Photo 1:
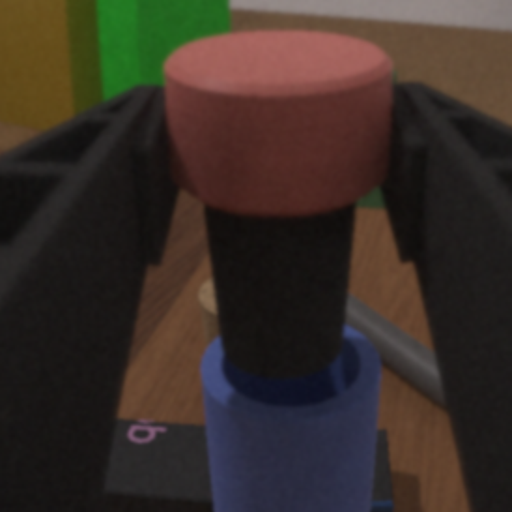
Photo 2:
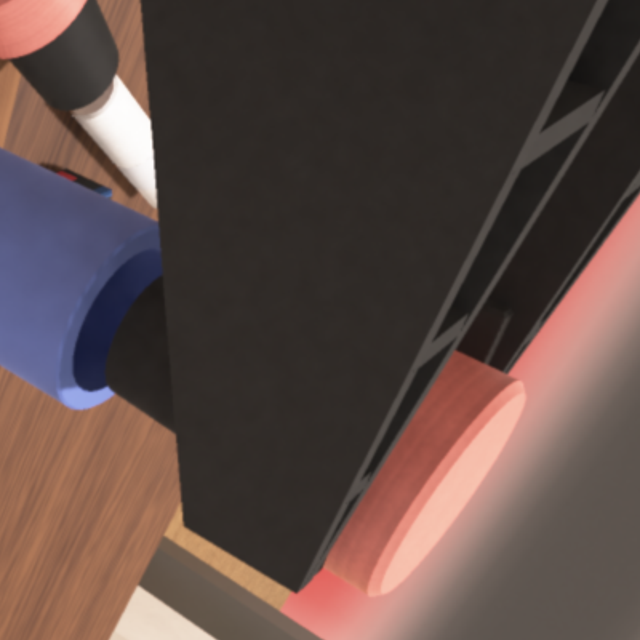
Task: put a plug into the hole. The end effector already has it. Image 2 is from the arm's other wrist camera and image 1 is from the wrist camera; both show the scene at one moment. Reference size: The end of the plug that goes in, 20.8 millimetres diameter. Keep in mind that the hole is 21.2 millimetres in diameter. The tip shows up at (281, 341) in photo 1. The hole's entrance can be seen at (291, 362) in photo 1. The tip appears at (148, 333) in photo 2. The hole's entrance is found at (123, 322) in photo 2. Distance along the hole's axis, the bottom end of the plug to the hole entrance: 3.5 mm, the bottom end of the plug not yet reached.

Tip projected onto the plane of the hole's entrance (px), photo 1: (282, 359)
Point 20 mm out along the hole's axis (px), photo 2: (245, 389)
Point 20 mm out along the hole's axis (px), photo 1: (290, 248)
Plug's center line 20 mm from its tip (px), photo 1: (280, 224)
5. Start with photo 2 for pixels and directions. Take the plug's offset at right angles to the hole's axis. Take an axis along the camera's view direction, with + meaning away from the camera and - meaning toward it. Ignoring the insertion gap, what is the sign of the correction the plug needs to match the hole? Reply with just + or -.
-
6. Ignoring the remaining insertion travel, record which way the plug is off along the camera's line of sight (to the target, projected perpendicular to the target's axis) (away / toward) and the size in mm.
Away, 1.4 mm
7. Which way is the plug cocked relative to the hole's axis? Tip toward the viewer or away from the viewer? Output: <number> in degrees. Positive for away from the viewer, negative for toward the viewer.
0
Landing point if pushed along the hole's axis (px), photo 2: (128, 323)
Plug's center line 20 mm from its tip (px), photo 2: (273, 401)
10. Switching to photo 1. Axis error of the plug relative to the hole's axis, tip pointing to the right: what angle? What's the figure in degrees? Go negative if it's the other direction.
0
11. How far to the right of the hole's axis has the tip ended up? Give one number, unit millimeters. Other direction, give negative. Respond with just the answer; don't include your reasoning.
-1.3
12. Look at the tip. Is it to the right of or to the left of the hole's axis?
Left
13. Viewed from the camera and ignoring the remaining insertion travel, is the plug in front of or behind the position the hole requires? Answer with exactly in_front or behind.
behind
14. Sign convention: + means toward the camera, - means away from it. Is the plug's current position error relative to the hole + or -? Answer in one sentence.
The error is -.
